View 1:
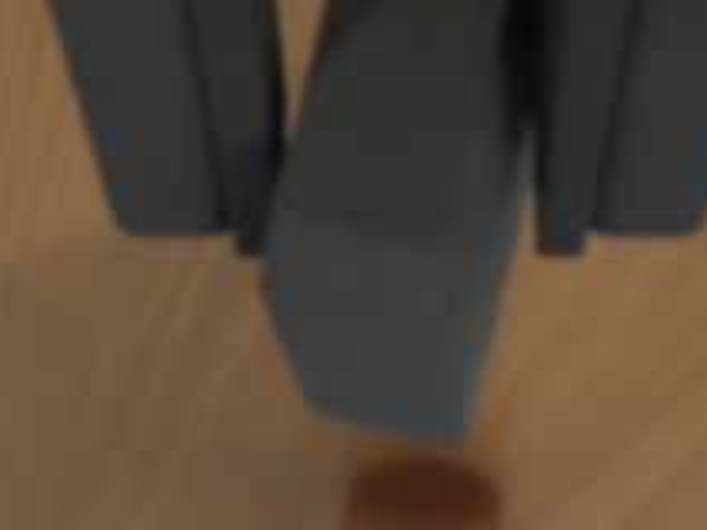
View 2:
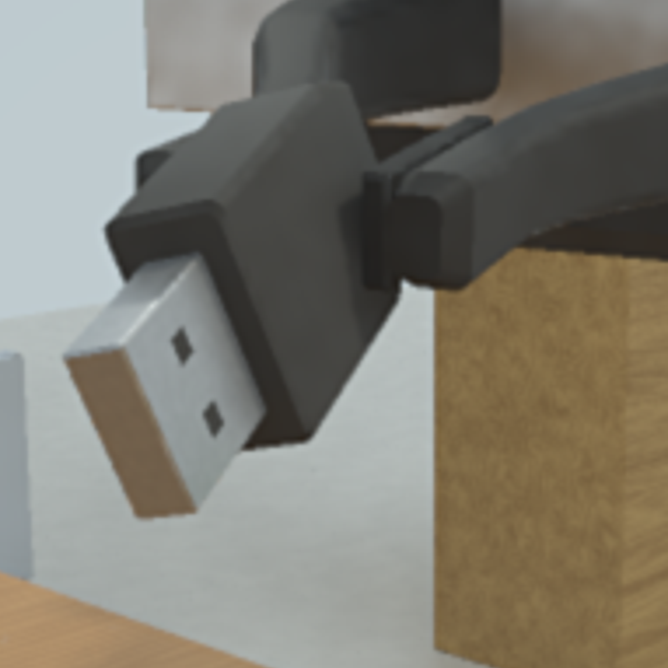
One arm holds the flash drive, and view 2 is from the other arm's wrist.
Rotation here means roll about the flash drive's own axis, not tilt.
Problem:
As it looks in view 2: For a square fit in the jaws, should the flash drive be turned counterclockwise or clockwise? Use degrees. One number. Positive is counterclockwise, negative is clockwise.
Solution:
-15
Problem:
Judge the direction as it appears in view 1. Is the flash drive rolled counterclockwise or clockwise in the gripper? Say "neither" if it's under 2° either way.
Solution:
clockwise
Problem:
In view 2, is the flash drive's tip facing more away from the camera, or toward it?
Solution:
toward
